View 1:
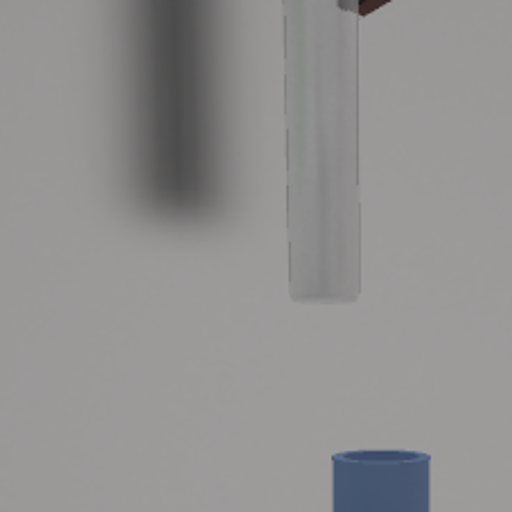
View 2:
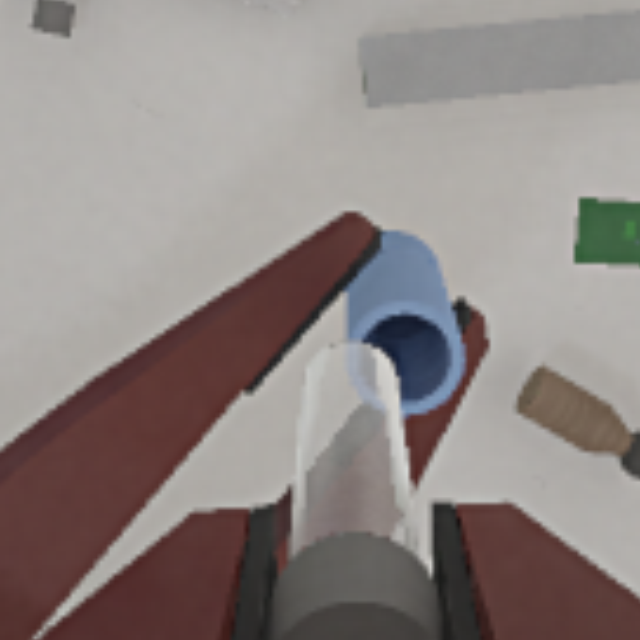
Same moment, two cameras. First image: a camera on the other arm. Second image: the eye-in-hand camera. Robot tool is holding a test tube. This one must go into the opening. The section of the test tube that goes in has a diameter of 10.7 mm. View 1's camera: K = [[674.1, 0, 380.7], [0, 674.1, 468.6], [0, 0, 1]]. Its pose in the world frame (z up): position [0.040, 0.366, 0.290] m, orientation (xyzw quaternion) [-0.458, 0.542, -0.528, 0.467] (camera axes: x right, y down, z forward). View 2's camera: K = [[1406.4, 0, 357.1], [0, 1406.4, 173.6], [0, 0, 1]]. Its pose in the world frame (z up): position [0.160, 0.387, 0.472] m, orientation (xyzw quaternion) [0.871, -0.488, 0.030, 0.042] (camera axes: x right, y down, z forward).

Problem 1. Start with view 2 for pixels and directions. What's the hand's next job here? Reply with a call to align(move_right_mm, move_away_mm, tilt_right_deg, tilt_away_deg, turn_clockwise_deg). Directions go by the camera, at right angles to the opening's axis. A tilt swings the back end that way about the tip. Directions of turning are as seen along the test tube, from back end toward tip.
align(6.9, 5.1, 0, 0, 0)
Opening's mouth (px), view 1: [381, 456]
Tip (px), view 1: [324, 301]
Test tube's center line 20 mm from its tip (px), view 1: [323, 160]
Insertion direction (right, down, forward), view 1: [0.00, 0.99, 0.16]
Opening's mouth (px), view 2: [405, 358]
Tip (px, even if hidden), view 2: [350, 383]
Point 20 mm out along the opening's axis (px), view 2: [413, 410]
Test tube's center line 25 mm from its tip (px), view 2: [352, 467]
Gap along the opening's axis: 23.7 mm
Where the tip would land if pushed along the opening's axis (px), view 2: [348, 325]
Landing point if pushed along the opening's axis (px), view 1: [326, 457]
